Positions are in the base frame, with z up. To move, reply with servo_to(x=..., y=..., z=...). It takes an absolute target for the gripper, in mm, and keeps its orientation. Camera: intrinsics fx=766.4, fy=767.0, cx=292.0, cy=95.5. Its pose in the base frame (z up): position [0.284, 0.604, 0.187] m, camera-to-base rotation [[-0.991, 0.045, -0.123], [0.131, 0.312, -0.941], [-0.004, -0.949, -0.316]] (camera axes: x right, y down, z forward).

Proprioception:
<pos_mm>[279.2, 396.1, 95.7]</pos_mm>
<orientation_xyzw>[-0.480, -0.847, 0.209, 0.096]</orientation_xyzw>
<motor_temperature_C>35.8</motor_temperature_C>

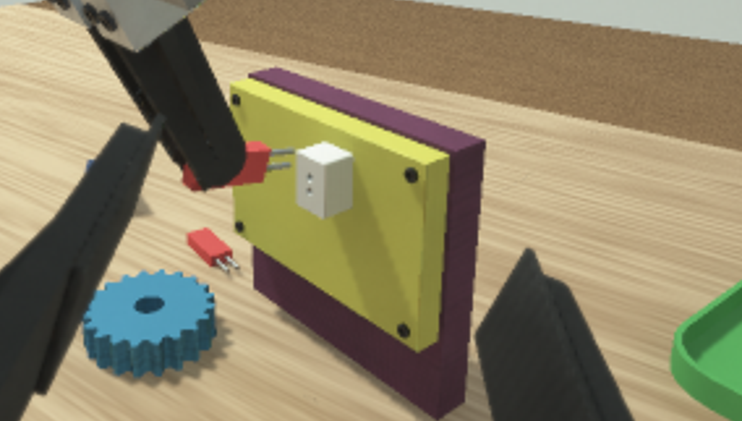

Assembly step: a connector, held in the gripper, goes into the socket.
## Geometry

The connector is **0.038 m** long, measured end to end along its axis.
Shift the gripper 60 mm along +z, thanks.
servo_to(x=279.2, y=396.1, z=155.7)
